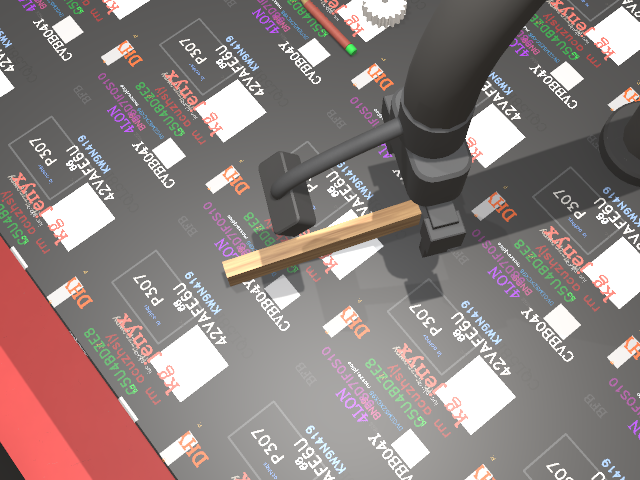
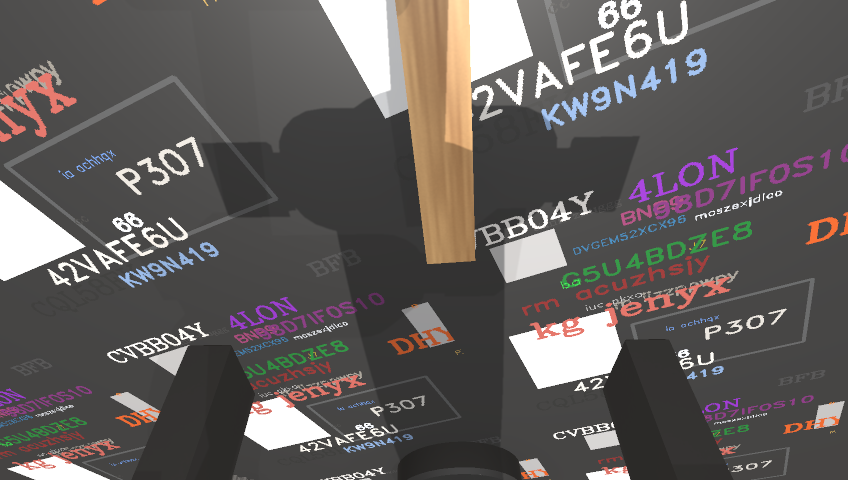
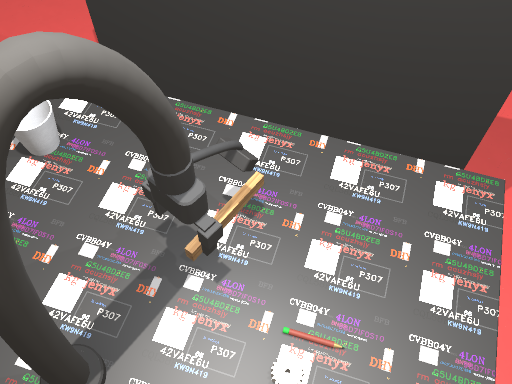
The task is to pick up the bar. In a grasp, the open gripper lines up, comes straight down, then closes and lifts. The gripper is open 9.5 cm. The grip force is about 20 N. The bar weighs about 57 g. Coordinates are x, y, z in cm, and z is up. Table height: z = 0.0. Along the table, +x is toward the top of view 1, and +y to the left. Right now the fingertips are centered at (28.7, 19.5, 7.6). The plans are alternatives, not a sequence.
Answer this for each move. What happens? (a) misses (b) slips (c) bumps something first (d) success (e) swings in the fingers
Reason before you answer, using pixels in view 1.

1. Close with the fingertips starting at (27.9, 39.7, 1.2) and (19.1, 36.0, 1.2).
Open fingertips: (204, 230) and (238, 317)
Their height above the table: 1.2 cm
Way in: clear.
The fingers overlap it by 1.7 cm from their tips.
Width at the pads: 1.6 cm
Once gripped, the pads press on it head-on.
Weight: about 57 g
Center of mass: (322, 242), 9.6 cm horizontally from the middle of where it's gripped
The pads can hold that.
Answer: d

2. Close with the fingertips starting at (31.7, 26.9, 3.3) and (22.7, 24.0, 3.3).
Open fingertips: (334, 185) and (365, 273)
Their height above the table: 3.3 cm
Way in: clear.
Between the pads: nothing. They close 0.5 cm short of it.
Answer: a

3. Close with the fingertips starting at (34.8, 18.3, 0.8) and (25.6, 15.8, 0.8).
Open fingertips: (418, 167) and (447, 253)
Their height above the table: 0.8 cm
Way in: clear.
Between the pads: nothing. They close 0.5 cm to the side of it.
Answer: a
